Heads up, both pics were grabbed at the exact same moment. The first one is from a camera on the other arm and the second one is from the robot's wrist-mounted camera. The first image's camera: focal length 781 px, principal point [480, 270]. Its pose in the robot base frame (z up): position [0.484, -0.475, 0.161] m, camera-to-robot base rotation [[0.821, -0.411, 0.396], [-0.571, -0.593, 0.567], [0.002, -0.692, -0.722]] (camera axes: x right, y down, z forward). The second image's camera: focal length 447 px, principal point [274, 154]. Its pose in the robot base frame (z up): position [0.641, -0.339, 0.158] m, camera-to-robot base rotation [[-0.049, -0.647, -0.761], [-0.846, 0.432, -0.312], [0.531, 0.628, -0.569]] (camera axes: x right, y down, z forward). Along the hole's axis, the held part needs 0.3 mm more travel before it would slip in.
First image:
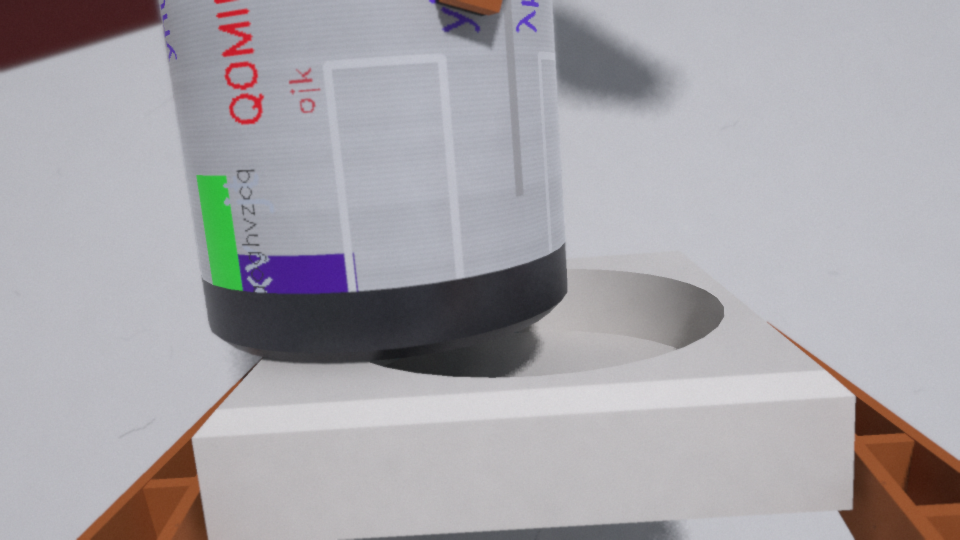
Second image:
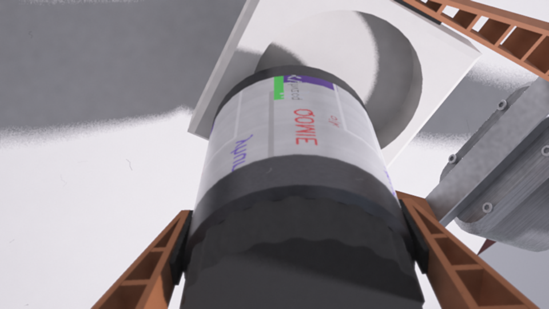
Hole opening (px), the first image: [526, 310]
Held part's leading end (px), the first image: [393, 308]
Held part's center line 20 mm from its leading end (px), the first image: [381, 186]
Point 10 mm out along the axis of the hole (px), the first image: [522, 247]
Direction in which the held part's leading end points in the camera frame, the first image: [0.08, 0.97, 0.21]
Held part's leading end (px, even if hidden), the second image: [290, 135]
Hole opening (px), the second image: [336, 95]
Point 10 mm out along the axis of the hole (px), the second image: [339, 109]
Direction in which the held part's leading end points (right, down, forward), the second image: [0.00, -0.57, 0.82]
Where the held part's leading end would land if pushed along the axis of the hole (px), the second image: [290, 135]
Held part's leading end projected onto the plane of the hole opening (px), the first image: [393, 310]

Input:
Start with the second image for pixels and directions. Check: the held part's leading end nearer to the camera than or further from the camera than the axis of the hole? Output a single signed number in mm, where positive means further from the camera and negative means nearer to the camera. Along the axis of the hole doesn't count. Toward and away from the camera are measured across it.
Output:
13.4

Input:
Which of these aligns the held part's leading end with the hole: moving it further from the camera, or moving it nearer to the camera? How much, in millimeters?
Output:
13.4 mm nearer

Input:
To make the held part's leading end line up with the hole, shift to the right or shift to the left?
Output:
Right

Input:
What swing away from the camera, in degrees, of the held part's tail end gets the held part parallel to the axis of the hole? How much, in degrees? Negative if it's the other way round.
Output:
0.0
